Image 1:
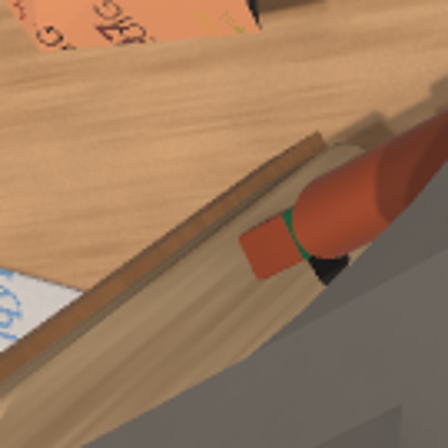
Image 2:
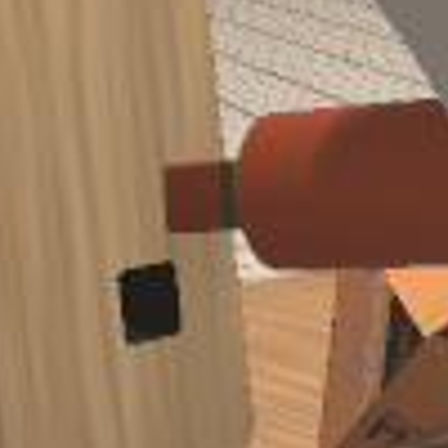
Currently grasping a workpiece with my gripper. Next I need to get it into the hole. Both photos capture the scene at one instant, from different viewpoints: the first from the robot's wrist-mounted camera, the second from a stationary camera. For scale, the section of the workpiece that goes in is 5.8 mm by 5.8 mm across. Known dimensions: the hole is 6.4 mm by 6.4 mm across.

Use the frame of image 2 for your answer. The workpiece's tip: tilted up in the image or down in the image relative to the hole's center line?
down
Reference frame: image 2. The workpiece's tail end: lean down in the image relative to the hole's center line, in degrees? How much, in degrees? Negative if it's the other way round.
-3
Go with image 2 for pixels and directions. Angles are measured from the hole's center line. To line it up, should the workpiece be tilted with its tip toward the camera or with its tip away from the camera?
Tilt it 2° with its tip toward the camera.
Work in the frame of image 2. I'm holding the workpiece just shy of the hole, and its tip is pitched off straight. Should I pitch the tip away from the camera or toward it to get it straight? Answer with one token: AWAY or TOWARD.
TOWARD
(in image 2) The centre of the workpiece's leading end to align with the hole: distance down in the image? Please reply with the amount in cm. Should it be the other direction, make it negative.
+0.90
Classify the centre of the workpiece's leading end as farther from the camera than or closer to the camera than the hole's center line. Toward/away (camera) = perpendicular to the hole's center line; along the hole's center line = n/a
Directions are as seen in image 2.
farther
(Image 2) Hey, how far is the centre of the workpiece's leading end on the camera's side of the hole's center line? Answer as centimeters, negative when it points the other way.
-0.37
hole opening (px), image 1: (325, 252)
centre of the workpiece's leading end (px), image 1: (264, 249)
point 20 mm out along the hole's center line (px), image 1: (444, 187)
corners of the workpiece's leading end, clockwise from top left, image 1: (235, 237), (270, 216), (292, 259), (257, 283)
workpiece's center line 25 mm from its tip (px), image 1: (419, 171)
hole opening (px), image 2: (150, 302)
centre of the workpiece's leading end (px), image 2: (190, 197)
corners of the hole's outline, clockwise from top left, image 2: (116, 271), (174, 259), (183, 333), (125, 347)
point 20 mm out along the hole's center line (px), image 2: (306, 312)
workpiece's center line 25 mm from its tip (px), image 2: (382, 185)
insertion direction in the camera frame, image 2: [-0.66, -0.13, 0.74]
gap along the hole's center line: 0.03 cm
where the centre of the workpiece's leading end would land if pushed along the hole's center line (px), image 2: (188, 197)
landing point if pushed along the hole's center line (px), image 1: (262, 250)
